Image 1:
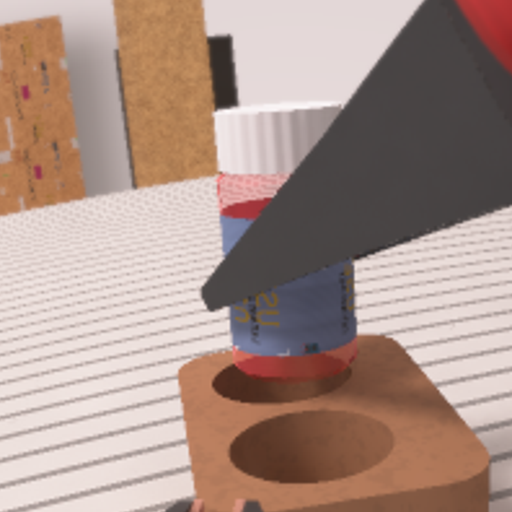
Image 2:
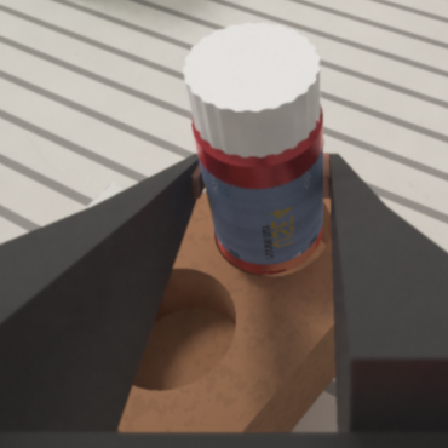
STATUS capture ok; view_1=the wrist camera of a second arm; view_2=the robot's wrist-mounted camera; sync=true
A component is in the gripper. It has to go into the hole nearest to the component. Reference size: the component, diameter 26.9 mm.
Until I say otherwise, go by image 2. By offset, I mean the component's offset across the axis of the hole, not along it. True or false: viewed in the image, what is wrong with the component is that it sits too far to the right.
False
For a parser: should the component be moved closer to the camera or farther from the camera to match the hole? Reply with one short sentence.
It should be moved farther from the camera.
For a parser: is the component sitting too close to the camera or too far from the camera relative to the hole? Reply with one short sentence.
It is too close to the camera.
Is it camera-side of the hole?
Yes.
